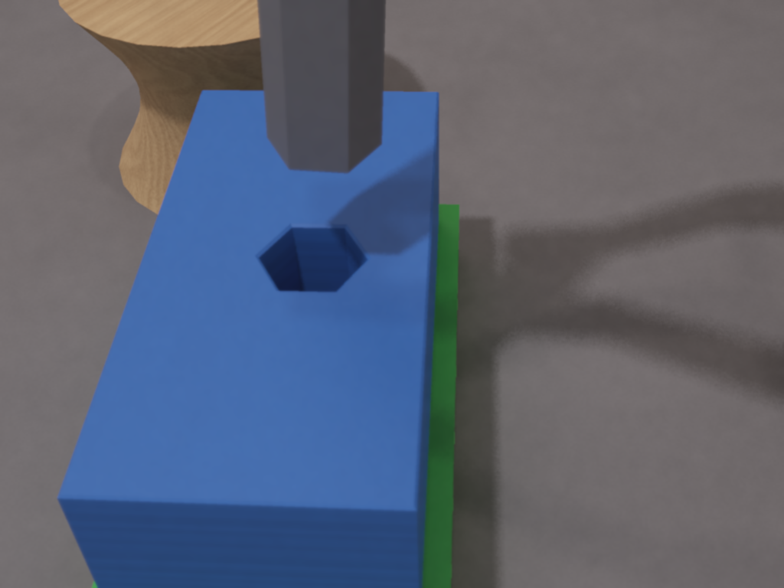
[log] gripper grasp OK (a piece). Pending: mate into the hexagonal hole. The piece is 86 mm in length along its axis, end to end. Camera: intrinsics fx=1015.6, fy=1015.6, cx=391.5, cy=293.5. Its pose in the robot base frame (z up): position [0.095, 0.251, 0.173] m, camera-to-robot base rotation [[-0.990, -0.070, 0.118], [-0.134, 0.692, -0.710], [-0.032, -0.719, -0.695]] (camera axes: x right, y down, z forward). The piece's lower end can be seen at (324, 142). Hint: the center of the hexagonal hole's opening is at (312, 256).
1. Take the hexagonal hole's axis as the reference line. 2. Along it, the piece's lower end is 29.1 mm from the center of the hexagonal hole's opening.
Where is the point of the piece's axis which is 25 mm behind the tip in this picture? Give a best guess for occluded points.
(321, 24)
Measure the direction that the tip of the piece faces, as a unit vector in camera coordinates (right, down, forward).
[-0.03, 0.72, 0.70]
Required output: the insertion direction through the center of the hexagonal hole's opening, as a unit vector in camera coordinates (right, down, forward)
[0.03, 0.72, 0.69]
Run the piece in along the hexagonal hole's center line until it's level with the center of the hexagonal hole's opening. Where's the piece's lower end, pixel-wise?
(335, 256)
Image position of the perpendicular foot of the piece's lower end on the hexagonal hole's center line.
(299, 142)
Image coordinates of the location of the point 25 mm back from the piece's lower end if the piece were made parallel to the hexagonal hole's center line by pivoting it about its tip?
(313, 24)
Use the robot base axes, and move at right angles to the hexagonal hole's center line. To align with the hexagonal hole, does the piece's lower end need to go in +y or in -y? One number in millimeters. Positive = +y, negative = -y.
0
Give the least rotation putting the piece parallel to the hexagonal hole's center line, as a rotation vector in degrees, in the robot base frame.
[0, 3, 0]
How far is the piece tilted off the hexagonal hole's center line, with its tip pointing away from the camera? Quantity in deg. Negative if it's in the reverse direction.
1
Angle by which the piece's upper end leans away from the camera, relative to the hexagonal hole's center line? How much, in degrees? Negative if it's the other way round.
-1
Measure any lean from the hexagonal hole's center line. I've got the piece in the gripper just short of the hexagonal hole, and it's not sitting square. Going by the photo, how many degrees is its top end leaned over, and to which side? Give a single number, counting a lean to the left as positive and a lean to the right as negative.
-3°
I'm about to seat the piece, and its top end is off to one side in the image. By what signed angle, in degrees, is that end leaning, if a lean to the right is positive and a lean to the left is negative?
3°
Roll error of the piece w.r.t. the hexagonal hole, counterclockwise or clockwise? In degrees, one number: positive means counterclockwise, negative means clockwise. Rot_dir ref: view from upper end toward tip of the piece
0
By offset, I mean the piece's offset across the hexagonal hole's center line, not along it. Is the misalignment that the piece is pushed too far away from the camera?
No
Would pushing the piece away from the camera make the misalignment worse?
No
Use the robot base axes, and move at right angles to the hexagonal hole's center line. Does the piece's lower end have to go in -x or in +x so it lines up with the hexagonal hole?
+x
